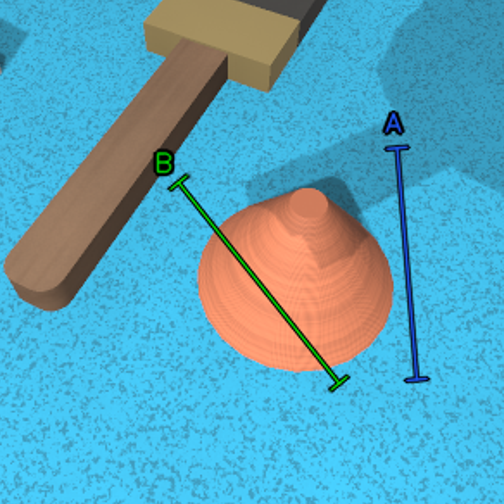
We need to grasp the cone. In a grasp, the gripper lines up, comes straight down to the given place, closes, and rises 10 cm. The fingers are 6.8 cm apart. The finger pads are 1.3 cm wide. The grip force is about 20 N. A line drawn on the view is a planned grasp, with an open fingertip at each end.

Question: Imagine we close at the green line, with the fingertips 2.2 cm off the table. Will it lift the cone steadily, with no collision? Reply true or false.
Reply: false
